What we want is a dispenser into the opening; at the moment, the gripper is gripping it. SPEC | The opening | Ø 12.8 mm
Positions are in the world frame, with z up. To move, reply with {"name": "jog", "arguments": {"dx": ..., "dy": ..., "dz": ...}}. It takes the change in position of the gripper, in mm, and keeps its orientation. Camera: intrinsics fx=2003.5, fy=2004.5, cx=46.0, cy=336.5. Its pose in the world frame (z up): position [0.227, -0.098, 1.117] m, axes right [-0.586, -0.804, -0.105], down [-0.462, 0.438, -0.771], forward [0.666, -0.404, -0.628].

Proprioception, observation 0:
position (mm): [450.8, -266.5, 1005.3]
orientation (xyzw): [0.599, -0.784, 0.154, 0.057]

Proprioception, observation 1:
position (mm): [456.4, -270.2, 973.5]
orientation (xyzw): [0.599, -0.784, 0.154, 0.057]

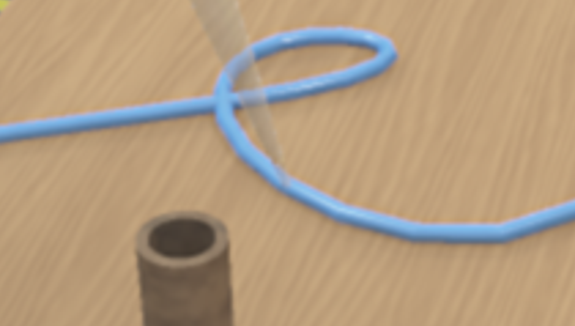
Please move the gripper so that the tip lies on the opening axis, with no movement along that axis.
{"name": "jog", "arguments": {"dx": 14.1, "dy": 13.5, "dz": 0.0}}
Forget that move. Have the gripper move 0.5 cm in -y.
{"name": "jog", "arguments": {"dx": 0.0, "dy": -5.0, "dz": 0.0}}
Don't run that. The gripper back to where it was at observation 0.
{"name": "jog", "arguments": {"dx": -5.6, "dy": 3.7, "dz": 31.8}}
